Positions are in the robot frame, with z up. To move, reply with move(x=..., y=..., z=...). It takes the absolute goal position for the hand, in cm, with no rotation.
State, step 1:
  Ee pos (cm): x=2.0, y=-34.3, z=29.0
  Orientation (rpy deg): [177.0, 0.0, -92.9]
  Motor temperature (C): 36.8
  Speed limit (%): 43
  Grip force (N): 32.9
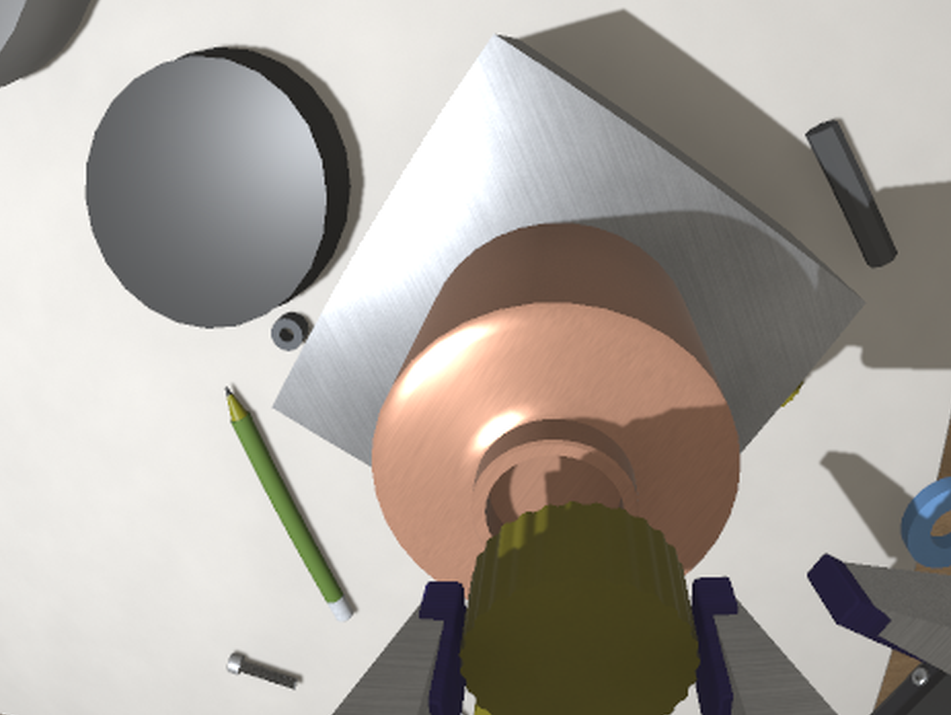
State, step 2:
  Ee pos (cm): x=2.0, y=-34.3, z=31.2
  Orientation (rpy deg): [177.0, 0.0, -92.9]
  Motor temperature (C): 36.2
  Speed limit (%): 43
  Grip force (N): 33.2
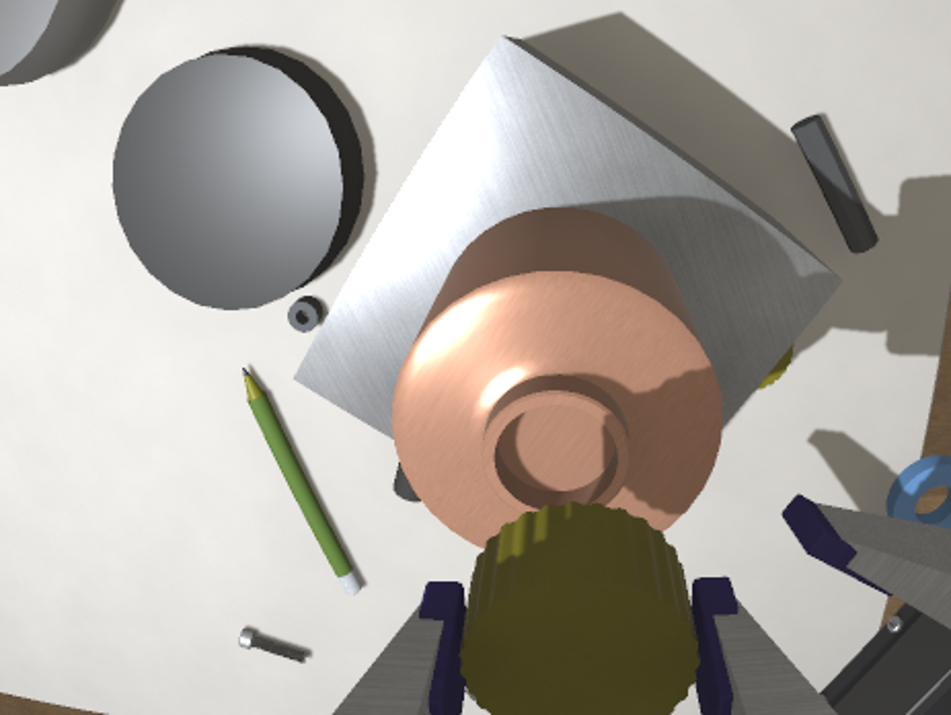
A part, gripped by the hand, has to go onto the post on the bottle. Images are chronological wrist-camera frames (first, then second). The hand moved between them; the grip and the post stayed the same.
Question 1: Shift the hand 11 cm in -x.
move(x=-9.0, y=-34.3, z=31.2)
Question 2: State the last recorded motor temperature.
36.2 C
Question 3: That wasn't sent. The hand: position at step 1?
x=2.0, y=-34.3, z=29.0
